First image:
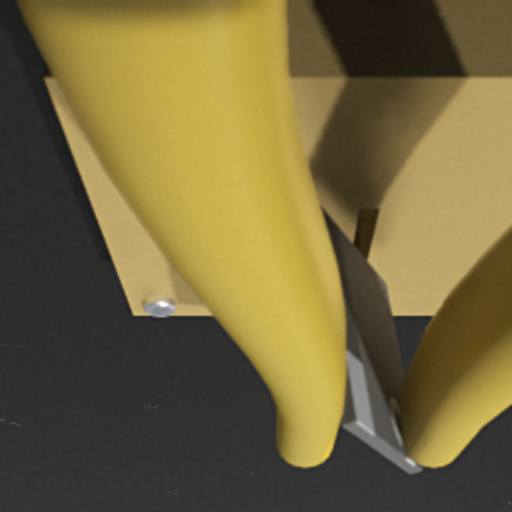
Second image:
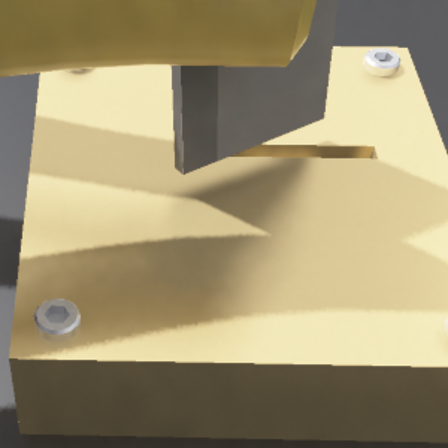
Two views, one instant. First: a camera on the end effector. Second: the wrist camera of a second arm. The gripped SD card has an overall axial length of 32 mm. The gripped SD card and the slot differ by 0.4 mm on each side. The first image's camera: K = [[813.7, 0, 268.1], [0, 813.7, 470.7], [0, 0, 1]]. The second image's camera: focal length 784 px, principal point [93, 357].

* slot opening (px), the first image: [360, 253]
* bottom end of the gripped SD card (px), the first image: [349, 249]
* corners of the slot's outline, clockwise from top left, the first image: [359, 208], [380, 208], [360, 289], [343, 289]
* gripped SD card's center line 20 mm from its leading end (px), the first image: [371, 370]
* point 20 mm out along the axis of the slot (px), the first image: [363, 374]
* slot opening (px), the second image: [291, 151]
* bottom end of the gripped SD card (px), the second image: [251, 143]
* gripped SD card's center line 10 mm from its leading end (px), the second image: [254, 77]
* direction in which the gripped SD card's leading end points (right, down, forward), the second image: [0.11, 0.68, 0.72]
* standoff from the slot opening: 3.1 mm
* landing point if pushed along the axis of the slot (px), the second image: [247, 161]
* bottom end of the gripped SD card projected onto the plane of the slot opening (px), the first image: [349, 230]
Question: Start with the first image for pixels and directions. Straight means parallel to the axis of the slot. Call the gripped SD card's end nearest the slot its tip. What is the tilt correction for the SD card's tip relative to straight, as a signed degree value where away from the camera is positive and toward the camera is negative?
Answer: -5°
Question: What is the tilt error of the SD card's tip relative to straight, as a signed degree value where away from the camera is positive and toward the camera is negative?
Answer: +5°
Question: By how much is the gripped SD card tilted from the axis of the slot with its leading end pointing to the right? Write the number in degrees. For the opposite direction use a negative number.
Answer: -7
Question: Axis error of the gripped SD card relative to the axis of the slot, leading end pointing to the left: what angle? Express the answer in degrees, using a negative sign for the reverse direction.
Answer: 7
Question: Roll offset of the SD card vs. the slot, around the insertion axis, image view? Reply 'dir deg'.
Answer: ccw 29
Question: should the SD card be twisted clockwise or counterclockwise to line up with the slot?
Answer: clockwise
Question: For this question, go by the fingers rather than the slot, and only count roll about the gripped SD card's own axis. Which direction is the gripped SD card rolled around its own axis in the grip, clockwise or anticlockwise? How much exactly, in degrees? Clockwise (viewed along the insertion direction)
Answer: anticlockwise, 29°
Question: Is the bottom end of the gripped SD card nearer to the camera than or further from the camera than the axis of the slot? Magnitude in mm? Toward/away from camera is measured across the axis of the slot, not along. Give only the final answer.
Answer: nearer, 6.9 mm
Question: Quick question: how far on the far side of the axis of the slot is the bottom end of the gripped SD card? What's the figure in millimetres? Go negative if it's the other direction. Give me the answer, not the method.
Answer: -6.9
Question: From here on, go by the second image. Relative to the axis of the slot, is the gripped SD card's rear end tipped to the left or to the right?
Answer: left
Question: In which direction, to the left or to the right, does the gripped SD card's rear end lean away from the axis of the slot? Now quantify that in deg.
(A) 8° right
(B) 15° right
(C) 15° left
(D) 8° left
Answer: D
